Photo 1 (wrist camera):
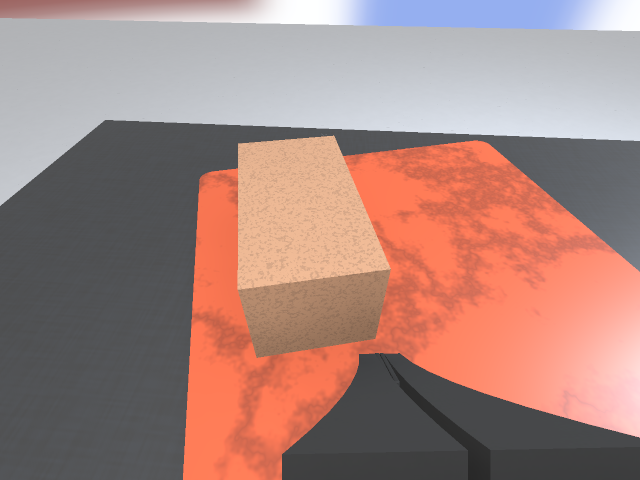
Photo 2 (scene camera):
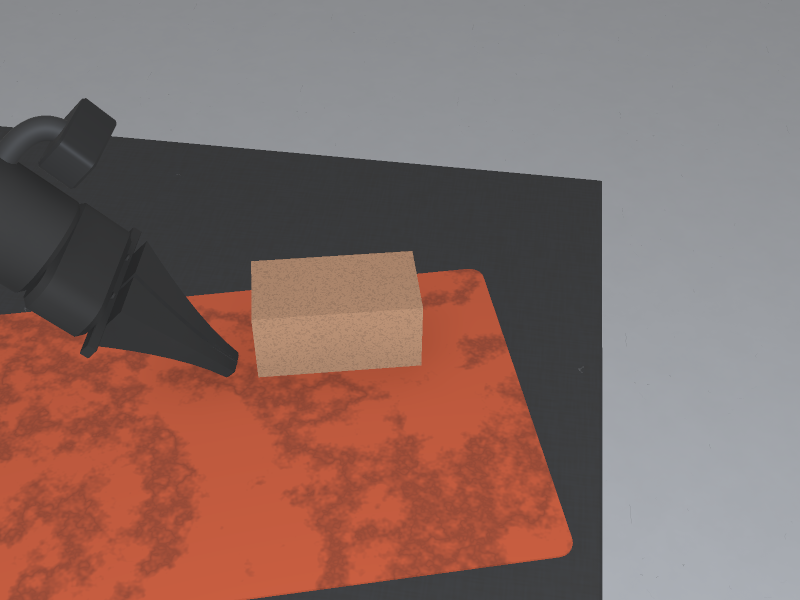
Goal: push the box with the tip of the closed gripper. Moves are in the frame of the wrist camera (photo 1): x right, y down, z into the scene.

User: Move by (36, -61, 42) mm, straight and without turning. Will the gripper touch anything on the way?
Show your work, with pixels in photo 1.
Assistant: Path of the gripper's tip: (379, 361) to (432, 221)
Height above the table: 8 mm to 23 mm
After 15 mm, a finger hits the box at (375, 324).
Answer: Yes.
